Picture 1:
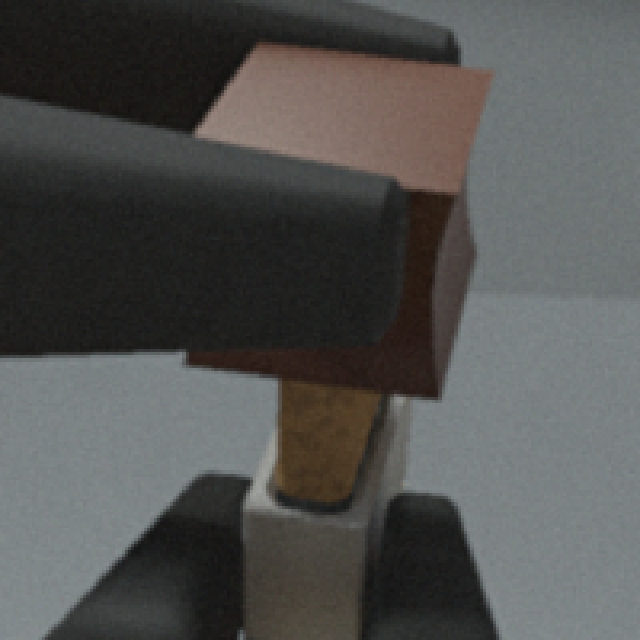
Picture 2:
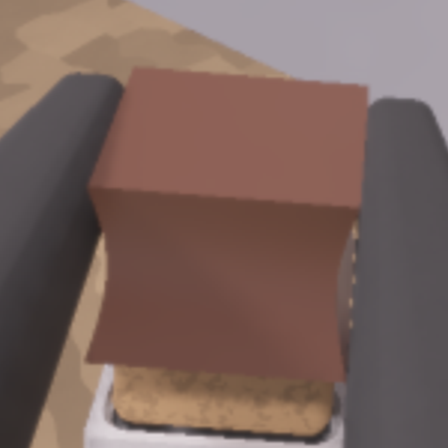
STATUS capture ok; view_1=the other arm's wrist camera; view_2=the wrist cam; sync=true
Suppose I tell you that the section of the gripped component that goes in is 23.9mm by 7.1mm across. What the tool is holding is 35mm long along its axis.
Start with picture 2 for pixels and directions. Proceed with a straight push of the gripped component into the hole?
Yes. It's lined up and straight, so guide it straight in.

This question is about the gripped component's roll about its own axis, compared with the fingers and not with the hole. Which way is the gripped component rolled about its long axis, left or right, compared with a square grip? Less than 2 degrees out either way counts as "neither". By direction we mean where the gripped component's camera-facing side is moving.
neither
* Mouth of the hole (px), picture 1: (335, 428)
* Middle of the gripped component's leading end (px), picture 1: (335, 427)
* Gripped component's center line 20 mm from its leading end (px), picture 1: (343, 254)
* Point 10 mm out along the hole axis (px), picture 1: (339, 345)
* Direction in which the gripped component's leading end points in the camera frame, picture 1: [-0.09, 0.87, 0.48]
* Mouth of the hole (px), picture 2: (223, 406)
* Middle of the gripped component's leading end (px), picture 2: (223, 405)
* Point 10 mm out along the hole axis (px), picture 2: (227, 331)
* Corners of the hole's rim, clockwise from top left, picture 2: (121, 374), (334, 390), (330, 439), (107, 423)
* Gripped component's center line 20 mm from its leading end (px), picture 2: (232, 252)
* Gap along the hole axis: 0.1 mm
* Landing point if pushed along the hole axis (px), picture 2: (223, 406)
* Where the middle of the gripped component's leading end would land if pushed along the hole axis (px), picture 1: (335, 428)
